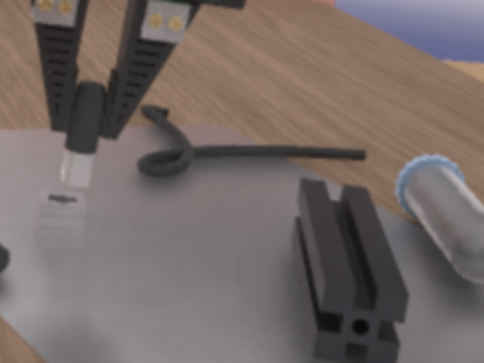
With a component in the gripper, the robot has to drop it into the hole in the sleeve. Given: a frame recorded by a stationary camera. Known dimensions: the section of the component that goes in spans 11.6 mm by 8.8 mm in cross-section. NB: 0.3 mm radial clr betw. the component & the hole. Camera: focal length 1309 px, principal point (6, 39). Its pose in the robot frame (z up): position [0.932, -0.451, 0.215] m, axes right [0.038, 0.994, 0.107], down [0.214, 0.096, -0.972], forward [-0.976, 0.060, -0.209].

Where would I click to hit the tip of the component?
(74, 182)
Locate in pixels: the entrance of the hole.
(62, 198)
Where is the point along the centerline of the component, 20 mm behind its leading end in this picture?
(82, 138)
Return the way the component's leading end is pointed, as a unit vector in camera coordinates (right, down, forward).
[-0.16, 0.97, 0.21]
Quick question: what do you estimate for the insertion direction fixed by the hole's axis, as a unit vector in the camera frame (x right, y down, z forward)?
[-0.11, 0.97, 0.21]
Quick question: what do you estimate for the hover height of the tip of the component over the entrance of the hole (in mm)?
9 mm
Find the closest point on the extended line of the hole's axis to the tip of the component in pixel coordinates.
(64, 179)
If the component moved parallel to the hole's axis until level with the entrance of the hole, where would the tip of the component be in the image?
(71, 202)
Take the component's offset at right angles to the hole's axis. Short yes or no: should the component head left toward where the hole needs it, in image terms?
Yes
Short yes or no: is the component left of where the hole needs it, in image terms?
No
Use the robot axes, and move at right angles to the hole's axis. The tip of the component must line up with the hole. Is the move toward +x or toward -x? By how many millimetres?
Hard to tell from this view: probably between 8 mm -x and 4 mm +x. I'd look again from closer, or from another side.
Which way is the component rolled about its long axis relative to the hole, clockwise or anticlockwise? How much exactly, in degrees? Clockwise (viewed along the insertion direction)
Unclear from this view: somewhere between 25.0° clockwise and 13.0° anticlockwise. A closer look or another angle would help.
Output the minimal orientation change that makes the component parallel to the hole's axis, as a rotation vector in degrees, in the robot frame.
[3, 0, 0]
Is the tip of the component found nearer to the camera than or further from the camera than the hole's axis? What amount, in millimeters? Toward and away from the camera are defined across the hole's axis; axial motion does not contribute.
Can't tell exactly from this view: probably between 11 mm nearer and 2 mm further. I'd look again from closer, or from another side.
